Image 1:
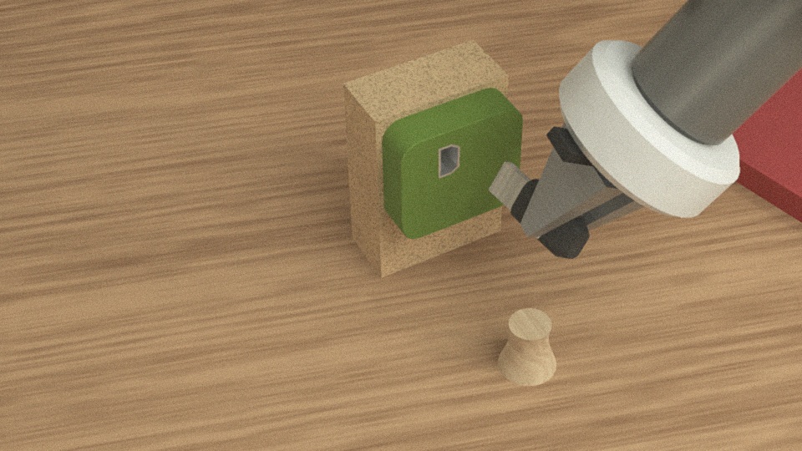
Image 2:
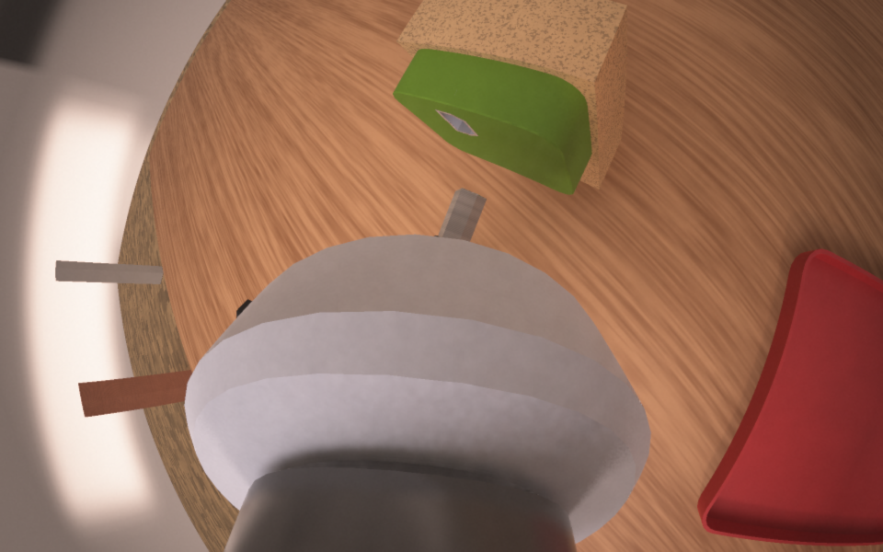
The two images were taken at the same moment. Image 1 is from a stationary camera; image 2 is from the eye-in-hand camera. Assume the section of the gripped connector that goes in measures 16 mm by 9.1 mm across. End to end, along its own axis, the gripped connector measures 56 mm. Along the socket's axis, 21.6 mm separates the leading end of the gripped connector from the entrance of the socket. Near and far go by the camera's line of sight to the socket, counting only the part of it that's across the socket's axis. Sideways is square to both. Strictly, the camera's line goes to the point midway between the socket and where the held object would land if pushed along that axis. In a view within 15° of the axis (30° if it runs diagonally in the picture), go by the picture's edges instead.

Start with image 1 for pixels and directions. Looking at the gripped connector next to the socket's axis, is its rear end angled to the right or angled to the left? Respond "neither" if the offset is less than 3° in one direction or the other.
Right

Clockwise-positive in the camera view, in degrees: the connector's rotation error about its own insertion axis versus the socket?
33°

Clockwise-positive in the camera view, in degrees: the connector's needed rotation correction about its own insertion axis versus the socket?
-33°

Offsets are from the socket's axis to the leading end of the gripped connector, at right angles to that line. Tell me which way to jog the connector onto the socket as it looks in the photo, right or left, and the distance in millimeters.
Left, 13.7 millimeters

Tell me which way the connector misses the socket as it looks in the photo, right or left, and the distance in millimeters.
Right, 13.7 millimeters

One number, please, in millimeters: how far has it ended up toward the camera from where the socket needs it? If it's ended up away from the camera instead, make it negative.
-9.1 mm

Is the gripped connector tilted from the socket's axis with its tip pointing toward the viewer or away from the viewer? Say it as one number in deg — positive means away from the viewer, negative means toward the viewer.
-3

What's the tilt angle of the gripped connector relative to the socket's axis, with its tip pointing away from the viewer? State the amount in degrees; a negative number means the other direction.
-3
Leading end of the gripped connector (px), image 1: (502,176)
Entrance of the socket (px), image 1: (449,160)
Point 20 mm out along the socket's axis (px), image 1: (470,184)
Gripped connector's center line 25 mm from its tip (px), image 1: (535,206)
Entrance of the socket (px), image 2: (459,124)
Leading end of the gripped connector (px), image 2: (471,194)
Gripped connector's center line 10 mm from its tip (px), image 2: (460,221)
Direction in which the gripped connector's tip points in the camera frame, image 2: [0.36, -0.92, -0.15]
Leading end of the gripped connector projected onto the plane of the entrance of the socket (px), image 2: (499,138)
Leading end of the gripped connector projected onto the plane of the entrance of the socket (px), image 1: (479,150)

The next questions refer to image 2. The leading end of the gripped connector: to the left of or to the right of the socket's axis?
Right

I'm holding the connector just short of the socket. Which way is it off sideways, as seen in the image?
Right.
